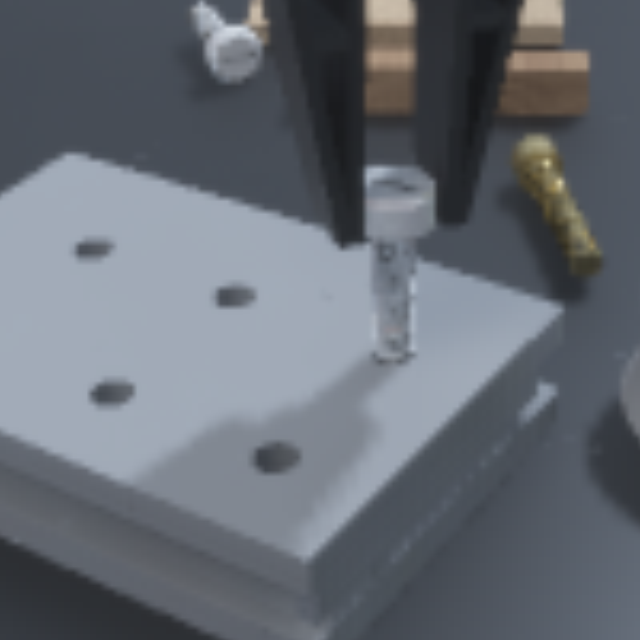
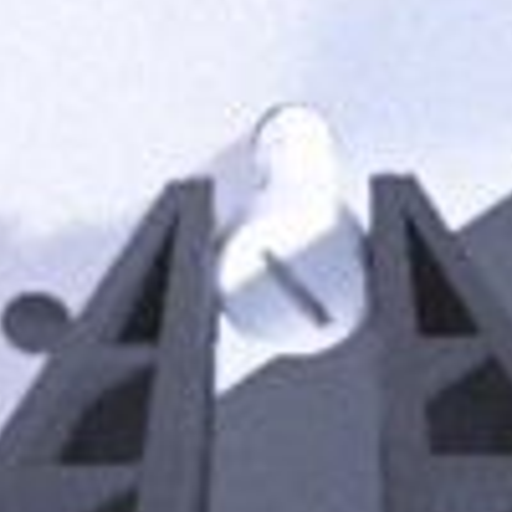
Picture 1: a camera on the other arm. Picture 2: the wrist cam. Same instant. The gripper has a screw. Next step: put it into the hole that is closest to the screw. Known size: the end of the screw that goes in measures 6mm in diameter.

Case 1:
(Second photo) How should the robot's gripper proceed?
It's lined up and straight, so push it straight in.
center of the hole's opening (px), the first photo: (392, 351)
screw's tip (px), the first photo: (394, 350)
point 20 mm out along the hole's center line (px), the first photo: (391, 228)
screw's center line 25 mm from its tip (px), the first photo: (392, 194)
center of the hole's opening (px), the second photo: (292, 139)
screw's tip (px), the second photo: (294, 140)
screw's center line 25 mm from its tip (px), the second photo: (293, 278)
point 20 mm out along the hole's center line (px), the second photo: (291, 247)
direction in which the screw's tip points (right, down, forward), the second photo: [-0.01, -0.44, 0.90]
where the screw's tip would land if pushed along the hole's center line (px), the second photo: (294, 139)
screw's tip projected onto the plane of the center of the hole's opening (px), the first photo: (394, 351)
